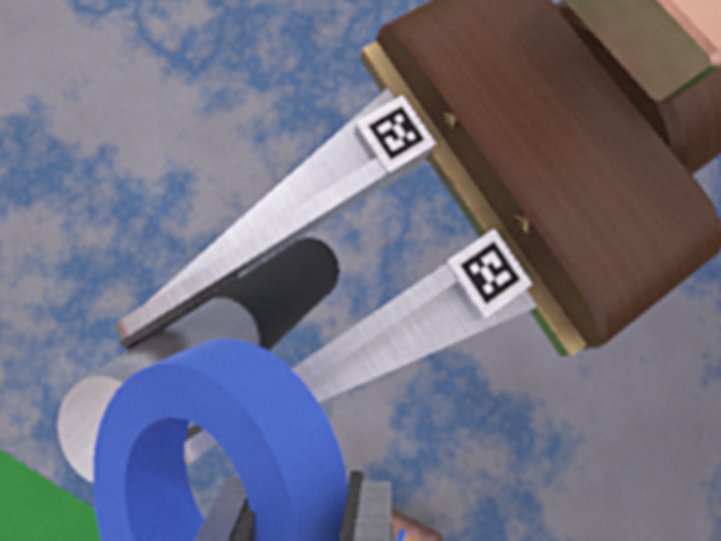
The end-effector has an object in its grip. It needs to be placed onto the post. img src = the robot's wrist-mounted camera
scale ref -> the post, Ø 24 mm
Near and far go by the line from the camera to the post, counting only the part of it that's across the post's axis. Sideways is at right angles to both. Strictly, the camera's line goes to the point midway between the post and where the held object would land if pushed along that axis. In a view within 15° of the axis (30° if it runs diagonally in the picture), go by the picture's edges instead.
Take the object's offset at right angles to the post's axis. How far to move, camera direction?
38.2 mm away from the camera.
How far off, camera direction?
38.2 mm too close to the camera.
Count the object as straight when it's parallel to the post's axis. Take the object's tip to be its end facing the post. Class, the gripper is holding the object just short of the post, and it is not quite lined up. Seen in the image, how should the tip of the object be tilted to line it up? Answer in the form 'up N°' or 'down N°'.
up 12°
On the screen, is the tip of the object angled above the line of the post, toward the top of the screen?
No
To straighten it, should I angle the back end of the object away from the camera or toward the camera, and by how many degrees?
Toward the camera, 12 degrees
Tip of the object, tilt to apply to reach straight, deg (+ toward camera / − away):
-12°
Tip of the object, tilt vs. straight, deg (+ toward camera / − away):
12°
